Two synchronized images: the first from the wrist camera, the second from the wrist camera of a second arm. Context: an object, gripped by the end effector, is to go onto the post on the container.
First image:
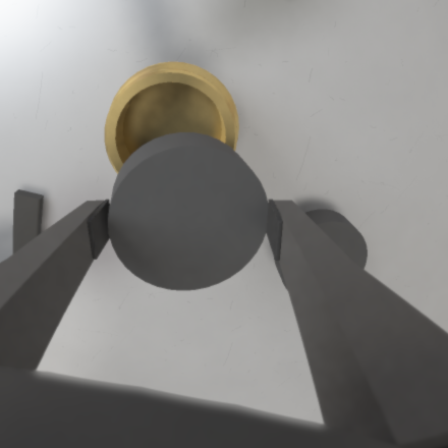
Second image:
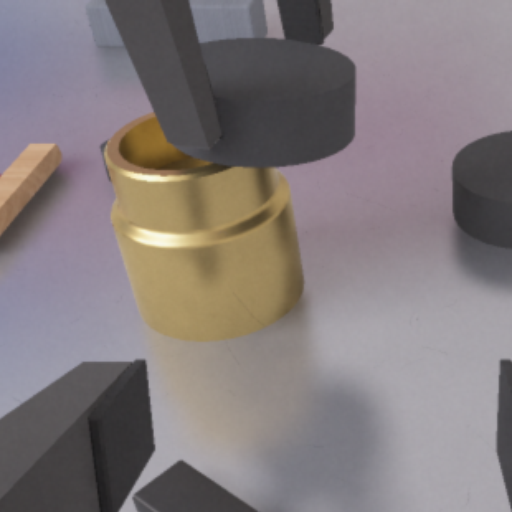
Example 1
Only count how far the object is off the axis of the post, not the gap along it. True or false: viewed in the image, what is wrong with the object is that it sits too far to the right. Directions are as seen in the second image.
True
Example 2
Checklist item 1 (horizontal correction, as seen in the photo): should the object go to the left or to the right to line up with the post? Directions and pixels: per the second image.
Left
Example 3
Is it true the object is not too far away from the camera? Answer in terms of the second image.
Yes
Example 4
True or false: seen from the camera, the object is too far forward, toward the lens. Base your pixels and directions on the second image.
True
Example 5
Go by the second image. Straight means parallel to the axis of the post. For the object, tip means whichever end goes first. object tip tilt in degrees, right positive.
-7
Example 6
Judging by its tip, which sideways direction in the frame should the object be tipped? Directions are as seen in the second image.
Right
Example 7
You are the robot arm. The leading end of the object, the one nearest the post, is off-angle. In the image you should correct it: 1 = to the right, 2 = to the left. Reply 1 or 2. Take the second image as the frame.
1
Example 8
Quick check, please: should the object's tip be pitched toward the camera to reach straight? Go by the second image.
No
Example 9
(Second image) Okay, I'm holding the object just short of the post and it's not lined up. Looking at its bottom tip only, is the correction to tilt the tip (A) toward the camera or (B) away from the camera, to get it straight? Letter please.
B
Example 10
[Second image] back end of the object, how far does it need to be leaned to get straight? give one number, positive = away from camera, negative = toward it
-3°
